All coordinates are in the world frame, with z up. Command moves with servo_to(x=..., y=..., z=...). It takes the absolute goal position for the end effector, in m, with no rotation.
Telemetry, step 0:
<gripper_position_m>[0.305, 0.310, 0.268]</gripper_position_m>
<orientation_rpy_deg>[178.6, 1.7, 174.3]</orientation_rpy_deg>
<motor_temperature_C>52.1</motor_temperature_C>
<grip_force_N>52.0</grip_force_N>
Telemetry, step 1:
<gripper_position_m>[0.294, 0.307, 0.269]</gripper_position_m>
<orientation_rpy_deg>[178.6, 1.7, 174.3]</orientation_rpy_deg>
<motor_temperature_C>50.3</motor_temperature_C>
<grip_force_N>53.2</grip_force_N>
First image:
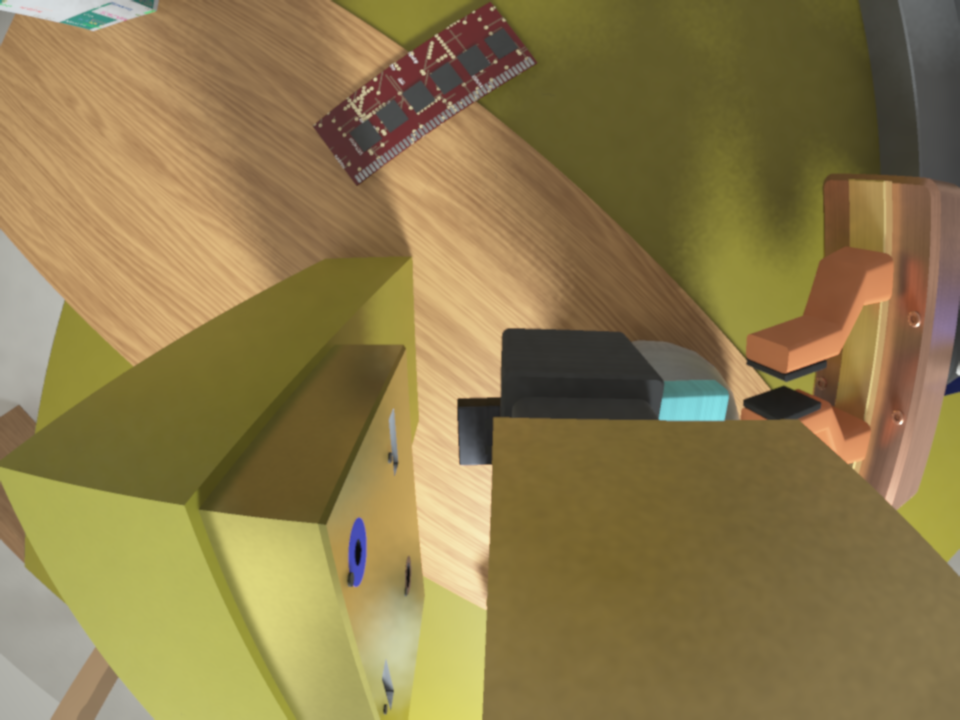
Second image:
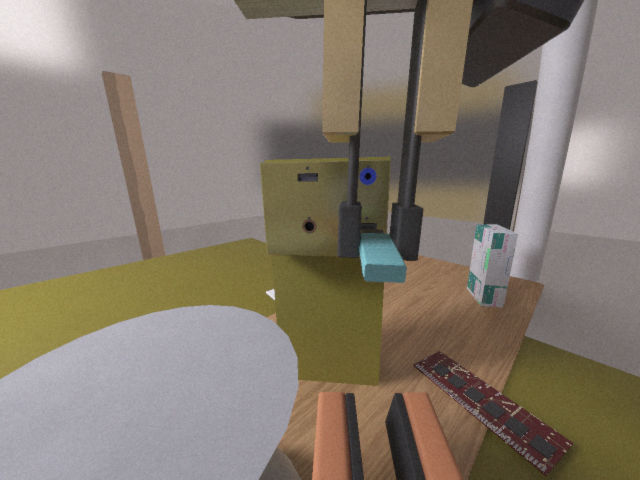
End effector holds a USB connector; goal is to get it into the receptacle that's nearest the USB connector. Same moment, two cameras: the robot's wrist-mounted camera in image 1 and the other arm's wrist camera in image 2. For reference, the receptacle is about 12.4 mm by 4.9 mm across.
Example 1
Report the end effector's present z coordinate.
0.269 m
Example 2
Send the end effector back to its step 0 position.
servo_to(x=0.305, y=0.310, z=0.268)
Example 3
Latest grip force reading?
53.2 N
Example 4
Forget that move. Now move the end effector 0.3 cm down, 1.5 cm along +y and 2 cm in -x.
servo_to(x=0.274, y=0.322, z=0.266)
